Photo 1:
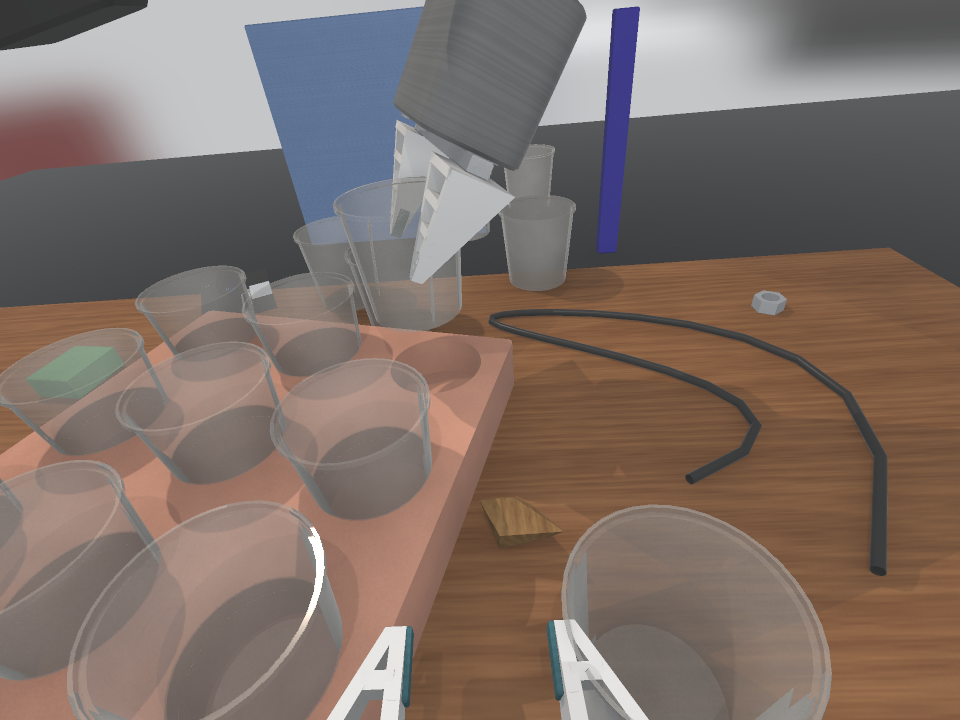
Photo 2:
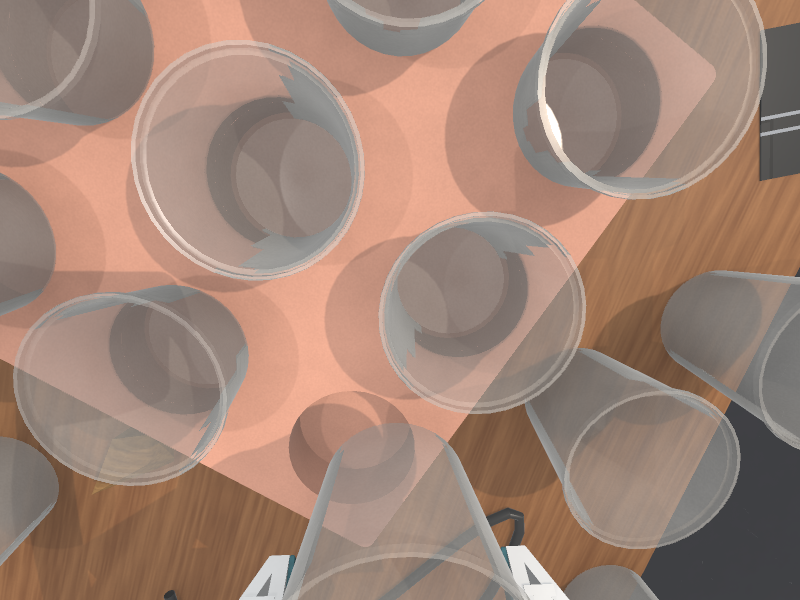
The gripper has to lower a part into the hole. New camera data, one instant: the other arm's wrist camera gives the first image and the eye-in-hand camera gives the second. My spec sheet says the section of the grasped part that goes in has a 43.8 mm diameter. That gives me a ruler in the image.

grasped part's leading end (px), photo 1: (418, 308)
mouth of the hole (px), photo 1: (435, 364)
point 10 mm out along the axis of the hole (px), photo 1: (433, 347)
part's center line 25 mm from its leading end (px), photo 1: (410, 262)
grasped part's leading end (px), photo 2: (395, 486)
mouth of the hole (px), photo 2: (352, 449)
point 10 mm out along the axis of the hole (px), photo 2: (350, 465)
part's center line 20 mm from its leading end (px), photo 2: (397, 534)
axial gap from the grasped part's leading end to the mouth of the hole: 25 mm
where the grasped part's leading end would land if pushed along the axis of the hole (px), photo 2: (393, 443)
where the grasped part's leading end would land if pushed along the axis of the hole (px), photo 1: (426, 349)
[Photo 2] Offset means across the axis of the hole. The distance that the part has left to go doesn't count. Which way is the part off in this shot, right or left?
It's off to the right.
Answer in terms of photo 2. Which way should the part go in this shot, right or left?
It should go left.
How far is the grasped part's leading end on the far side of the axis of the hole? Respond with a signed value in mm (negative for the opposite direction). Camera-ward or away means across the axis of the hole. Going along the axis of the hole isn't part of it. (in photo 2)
-3
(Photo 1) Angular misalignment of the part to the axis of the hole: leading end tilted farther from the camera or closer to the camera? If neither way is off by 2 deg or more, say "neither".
neither
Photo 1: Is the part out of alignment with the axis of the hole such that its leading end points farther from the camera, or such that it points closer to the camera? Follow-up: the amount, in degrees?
0 deg
